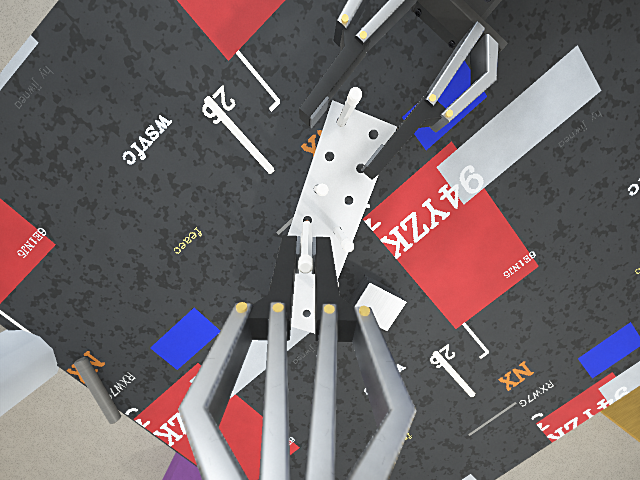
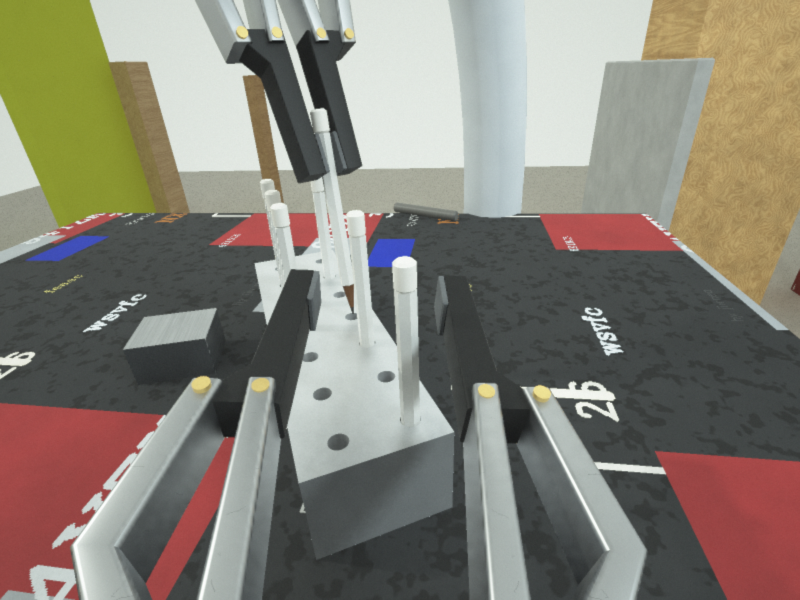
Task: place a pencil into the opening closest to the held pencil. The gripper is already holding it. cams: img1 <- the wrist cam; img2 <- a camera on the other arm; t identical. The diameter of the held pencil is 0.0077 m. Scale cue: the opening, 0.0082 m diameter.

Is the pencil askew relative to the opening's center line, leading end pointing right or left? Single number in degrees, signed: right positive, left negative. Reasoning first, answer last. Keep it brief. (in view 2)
Leading end at [353, 313]
50 mm back along its center line: [337, 225]
If it were straight, that would be at [343, 227]
The difference has a component of 5.7 px left
At about 2.0 px/mm, that's 5.7 / 2.0 = 2.8 mm
Its rear end leans asin(2.8 / 50) = 3° that way, so its leading end points right
Answer: +3
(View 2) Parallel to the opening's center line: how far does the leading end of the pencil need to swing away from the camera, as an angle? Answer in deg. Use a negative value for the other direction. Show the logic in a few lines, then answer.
Leading end at [353, 313]
50 mm back along its center line: [337, 225]
If it were straight, that would be at [343, 227]
The difference has a component of 3.4 px away from the camera
At about 0.63 px/mm, that's 3.4 / 0.63 = 5.4 mm
Its rear end leans asin(5.4 / 50) = 6° that way, so its leading end points towards the camera
Answer: +6
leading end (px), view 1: [307, 219]
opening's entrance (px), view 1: [307, 220]
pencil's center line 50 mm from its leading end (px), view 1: [306, 236]
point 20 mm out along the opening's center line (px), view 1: [307, 223]
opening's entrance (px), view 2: [352, 316]
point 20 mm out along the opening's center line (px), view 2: [348, 284]
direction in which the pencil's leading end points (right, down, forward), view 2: [0.11, 0.92, 0.38]
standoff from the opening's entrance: 1.8 mm
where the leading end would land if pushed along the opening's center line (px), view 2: [353, 316]
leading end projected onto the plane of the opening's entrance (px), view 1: [307, 219]
